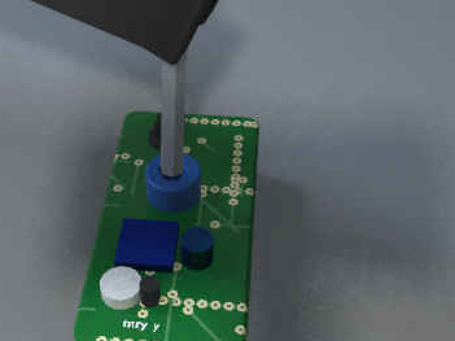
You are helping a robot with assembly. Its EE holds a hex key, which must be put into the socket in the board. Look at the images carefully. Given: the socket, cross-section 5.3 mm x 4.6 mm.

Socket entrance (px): [173, 170]
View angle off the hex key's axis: 57°
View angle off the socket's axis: 45°
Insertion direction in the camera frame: [0.03, 0.64, 0.77]
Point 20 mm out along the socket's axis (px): [170, 85]
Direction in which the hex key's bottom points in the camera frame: [-0.02, 0.78, 0.63]
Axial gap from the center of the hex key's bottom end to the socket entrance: 2 mm
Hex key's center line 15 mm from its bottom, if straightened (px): [169, 108]
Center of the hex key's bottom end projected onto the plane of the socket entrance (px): [171, 180]
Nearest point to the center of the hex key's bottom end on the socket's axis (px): [173, 161]
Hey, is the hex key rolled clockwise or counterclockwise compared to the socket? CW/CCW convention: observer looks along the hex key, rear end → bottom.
Clockwise
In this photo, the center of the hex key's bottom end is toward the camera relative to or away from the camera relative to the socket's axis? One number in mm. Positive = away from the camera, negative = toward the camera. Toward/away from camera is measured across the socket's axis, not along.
-3
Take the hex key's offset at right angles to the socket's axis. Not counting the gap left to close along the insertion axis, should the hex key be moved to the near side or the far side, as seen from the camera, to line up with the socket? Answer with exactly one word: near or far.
far
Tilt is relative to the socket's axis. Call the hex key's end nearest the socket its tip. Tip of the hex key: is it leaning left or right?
Left.
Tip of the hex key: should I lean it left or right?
Right.
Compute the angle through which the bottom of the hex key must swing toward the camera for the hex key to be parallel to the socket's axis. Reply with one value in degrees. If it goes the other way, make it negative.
-11
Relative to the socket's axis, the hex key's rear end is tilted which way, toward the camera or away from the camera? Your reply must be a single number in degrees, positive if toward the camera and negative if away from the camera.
-11
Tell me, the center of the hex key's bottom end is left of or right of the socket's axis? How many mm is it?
0 mm
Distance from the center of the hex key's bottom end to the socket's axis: 3 mm
